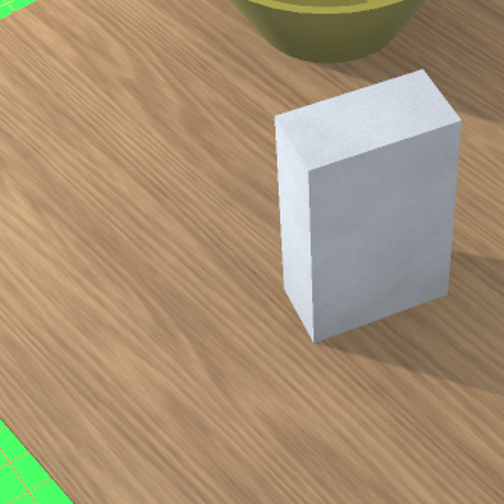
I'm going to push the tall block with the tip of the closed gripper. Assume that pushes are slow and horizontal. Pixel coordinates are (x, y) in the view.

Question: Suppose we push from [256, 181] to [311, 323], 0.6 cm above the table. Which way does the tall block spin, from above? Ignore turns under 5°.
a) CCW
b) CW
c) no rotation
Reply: a
